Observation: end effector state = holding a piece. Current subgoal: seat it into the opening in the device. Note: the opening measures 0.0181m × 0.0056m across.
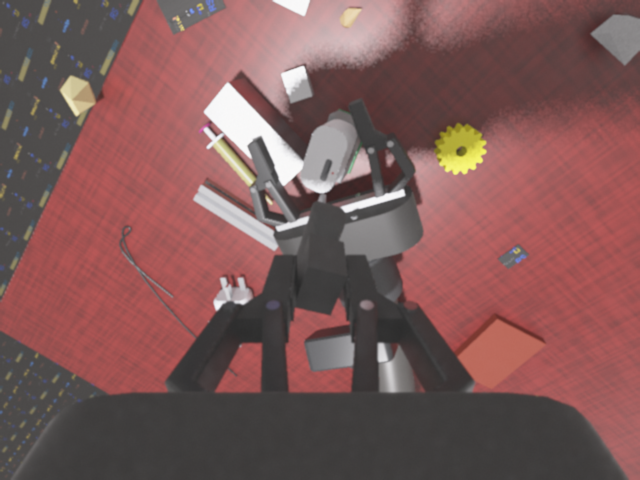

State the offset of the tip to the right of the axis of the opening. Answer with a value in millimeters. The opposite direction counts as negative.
13.3

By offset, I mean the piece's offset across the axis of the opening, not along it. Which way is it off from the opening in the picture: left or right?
Right

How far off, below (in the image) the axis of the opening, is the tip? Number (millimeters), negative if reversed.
3.7

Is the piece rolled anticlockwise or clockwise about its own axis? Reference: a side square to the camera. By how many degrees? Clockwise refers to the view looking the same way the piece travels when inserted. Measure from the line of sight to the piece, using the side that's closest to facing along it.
clockwise, 17°

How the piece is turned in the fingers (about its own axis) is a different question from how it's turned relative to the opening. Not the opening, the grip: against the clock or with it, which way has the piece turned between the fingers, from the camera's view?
with

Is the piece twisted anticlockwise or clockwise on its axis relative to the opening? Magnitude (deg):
anticlockwise, 2°

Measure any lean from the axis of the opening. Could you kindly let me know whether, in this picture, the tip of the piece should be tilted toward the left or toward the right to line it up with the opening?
The tip should be tilted toward the right.

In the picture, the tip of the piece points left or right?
left

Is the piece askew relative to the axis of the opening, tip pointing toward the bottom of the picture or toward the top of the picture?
up

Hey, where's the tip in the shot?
(319, 205)

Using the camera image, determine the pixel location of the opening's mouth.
(326, 170)

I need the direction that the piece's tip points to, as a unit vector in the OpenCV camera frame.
[0.00, -0.53, 0.85]

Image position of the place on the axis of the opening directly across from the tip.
(298, 197)
